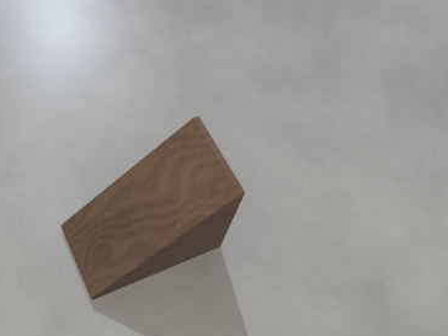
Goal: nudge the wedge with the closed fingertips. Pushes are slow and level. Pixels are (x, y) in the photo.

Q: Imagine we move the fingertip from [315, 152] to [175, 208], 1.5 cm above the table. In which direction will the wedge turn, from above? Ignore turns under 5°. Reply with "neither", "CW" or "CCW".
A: neither
